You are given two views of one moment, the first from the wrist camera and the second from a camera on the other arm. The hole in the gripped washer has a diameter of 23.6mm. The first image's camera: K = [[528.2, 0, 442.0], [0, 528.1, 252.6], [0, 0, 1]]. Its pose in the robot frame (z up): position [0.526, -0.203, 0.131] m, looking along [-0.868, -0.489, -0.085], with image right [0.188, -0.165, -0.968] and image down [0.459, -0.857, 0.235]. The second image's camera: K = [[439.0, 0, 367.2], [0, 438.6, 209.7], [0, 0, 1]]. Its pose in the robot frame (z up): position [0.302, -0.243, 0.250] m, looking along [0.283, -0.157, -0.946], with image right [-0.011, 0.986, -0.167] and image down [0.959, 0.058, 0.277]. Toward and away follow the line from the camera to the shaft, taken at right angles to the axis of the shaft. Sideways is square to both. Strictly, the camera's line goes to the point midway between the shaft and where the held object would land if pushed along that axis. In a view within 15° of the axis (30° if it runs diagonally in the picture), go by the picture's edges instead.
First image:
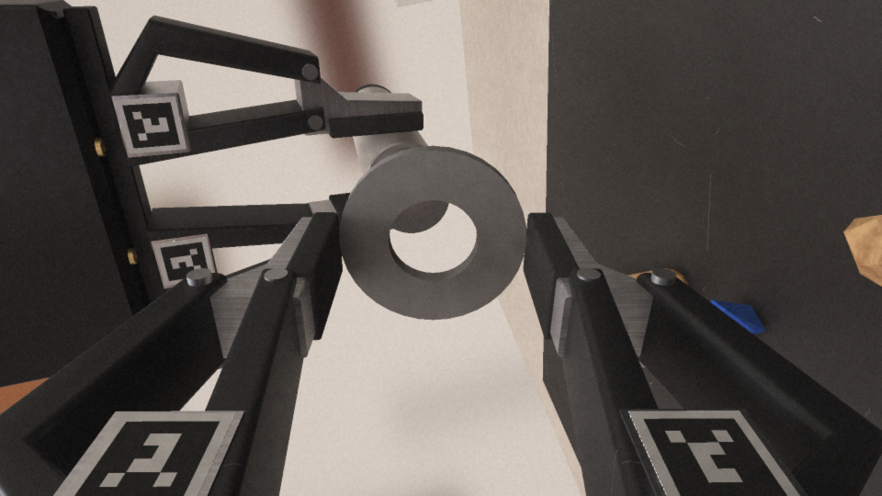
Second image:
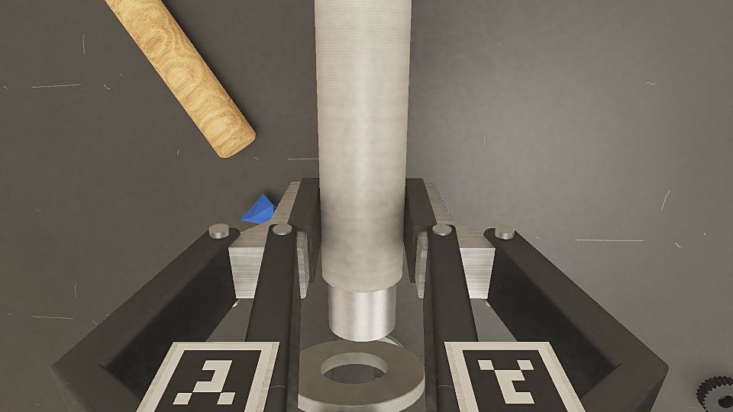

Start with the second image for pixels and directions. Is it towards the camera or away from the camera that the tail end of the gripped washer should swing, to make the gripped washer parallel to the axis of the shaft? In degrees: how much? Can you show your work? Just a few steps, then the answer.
Leading end at (354,366)
10 mm back along its center line: (354,393)
If it were straight, that would be at (354,390)
The difference has a component of 4.0 px towards the camera
At about 1.97 px/mm, that's 4.0 / 1.97 = 2.0 mm
Its tail end leans asin(2.0 / 10) = 12° that way, so its leading end points away from the camera
Answer: away, 12°
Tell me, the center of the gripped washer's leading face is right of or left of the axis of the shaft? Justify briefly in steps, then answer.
Leading end at (354,366), shaft at (362,321)
Gap along the axis ≈ 19.5 mm
Pushed straight on, it lands at (354,318)
Its miss has a component of 8.0 px left
Scale that way ≈ 2.98 px/mm
Offset = 8.0 / 2.98 = 2.7 mm
Answer: left
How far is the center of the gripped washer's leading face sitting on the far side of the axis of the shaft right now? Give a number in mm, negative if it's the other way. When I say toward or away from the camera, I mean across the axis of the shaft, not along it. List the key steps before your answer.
The second image: leading end at (354,366), shaft at (362,321)
The first image: leading end at (433,234), shaft at (413,199)
Let g be the gap along the axis, d the offset away from the second image's camera, and s the offset to the right in the second image
s ≈ -2.7 mm
In the second image it looks 15.4 mm out along the axis: 0.84 g - 0.54 d - 0.01 s = 15.4
In the first image it looks 0.8 mm across the axis (right is positive): 0.92 d + 0.39 s = 0.8
Solving: g = 19.6 mm, d = 2.0 mm
Answer: 2.0
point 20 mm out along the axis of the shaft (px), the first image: (426,227)
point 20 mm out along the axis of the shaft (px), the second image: (361,371)
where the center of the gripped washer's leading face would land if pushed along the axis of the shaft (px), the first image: (420,207)
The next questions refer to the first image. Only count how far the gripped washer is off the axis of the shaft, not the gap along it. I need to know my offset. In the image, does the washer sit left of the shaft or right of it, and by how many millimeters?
Right of it, 0.8 mm
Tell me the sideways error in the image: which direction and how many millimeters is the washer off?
Right, 0.8 mm
